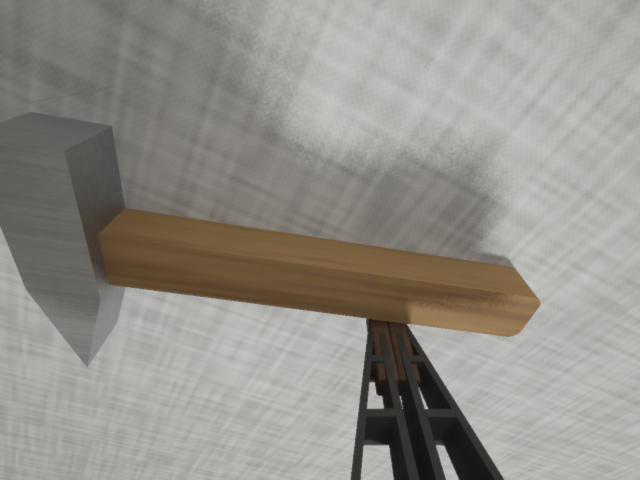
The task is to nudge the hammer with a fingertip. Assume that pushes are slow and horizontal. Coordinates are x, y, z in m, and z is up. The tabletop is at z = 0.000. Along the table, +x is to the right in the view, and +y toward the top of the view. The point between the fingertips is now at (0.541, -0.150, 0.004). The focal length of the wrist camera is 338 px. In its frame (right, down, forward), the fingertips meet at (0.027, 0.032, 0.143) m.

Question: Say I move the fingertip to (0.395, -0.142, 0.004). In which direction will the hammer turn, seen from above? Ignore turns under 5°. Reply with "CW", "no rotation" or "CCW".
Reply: CW

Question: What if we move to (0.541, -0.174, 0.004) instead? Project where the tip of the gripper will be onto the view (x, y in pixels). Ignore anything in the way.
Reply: (377, 351)
